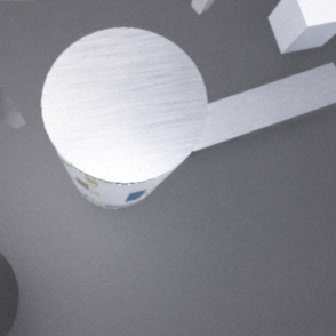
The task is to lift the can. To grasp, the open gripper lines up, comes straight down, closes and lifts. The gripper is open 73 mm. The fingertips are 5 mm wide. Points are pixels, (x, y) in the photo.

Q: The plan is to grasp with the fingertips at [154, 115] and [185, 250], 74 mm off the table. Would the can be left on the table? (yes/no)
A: yes
